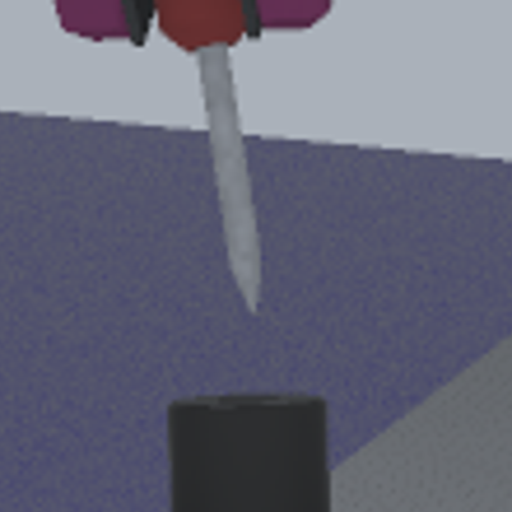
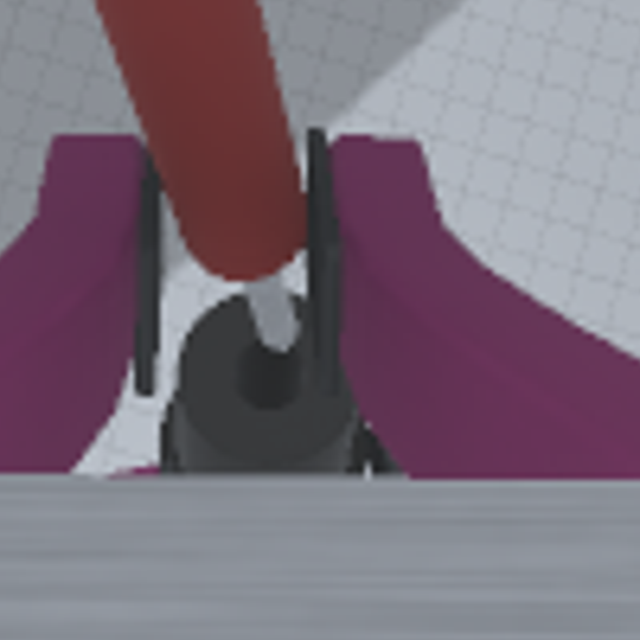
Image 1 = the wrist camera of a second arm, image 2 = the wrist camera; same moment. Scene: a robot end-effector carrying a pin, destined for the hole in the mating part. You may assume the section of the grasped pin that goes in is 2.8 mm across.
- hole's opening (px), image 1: [247, 399]
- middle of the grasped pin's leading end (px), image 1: [253, 312]
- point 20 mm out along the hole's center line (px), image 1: [240, 172]
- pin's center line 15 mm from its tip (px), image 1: [226, 143]
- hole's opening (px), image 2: [269, 374]
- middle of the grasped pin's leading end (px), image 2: [284, 348]
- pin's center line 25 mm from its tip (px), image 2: [245, 222]
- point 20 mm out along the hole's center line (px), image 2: [276, 281]
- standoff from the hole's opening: 7.7 mm
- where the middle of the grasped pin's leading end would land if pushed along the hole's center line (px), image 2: [281, 381]
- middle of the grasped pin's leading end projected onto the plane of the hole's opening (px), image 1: [256, 400]

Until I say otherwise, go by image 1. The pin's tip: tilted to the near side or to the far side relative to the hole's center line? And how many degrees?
2 deg to the near side

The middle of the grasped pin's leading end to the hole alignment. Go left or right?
left

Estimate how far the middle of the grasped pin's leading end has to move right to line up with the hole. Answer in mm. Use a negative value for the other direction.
-0.8

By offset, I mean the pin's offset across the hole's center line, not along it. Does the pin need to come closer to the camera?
No.

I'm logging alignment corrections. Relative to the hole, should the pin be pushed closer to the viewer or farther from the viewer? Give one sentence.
It should be pushed farther from the viewer.

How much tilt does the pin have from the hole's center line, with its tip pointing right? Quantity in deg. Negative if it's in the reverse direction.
7

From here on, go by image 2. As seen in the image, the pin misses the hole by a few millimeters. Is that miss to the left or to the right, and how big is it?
To the right, 1.0 mm

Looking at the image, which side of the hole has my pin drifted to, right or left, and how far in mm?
Right, 1.0 mm
